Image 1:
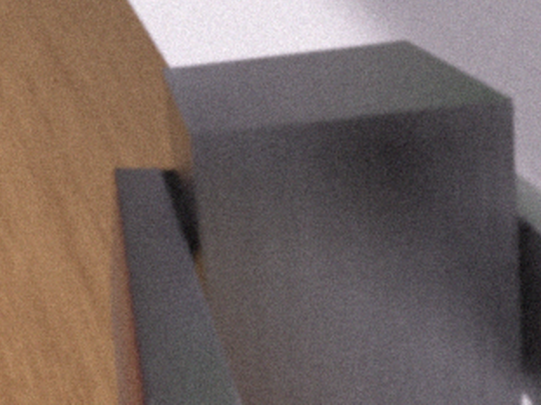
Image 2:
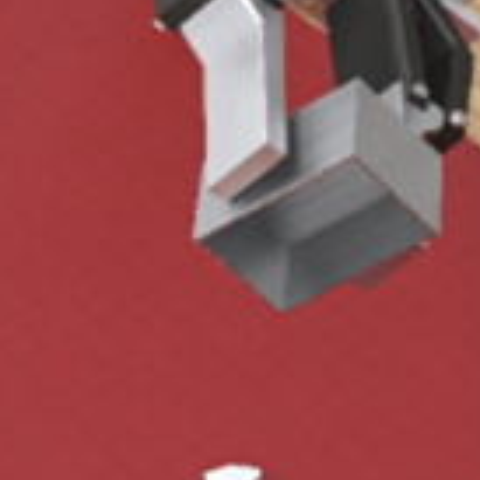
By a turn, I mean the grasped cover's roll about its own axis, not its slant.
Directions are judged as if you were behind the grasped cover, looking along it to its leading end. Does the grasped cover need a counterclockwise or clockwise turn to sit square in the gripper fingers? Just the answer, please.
Clockwise
